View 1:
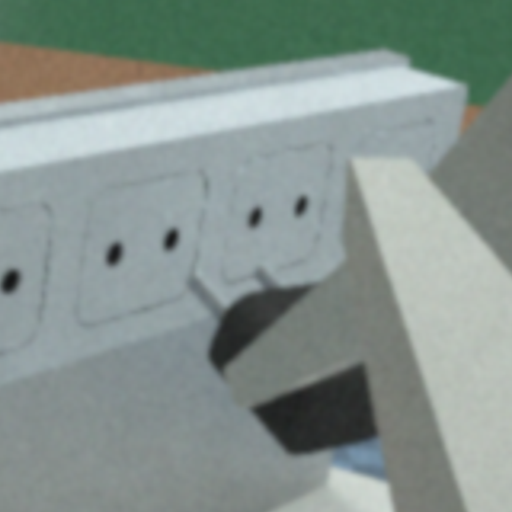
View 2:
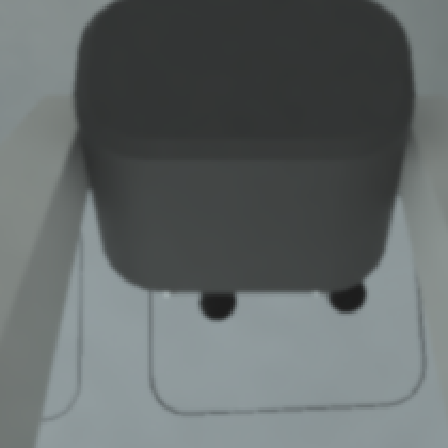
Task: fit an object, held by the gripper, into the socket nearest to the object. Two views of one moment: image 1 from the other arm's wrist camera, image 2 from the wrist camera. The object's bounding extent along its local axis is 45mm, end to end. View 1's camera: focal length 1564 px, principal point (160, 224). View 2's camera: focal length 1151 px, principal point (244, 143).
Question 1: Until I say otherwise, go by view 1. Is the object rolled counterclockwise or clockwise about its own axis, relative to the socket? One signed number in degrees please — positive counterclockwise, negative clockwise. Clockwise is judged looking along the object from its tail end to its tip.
0

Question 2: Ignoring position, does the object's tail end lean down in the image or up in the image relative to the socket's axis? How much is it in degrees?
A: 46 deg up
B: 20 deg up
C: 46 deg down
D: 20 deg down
D

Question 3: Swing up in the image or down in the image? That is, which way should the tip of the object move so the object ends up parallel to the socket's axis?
down

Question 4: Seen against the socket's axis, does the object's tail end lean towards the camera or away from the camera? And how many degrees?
3 deg towards

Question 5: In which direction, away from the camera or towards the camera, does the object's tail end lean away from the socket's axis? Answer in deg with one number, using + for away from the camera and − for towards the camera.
-3

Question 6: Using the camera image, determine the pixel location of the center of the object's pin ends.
(227, 273)

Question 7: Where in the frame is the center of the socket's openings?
(143, 246)

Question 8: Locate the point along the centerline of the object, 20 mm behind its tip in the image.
(282, 333)

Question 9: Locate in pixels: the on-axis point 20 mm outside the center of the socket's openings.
(213, 276)

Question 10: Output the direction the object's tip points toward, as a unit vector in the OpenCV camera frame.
[-0.54, -0.60, 0.60]

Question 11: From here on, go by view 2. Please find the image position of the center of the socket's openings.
(281, 297)

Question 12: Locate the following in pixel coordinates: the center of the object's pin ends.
(244, 281)

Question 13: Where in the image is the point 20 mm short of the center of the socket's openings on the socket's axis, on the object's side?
(257, 273)

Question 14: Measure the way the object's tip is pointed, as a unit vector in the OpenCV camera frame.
[0.00, 0.57, 0.82]

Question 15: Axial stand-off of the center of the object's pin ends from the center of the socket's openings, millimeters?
22.7 mm

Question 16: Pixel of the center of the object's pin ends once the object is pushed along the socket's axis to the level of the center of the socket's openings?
(273, 308)

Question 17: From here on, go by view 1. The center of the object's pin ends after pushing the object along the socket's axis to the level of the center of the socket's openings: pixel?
(148, 239)

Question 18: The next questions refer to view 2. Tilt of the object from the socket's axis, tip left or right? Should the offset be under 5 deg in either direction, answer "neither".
left

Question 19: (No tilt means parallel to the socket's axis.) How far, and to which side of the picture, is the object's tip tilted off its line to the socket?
10° to the left
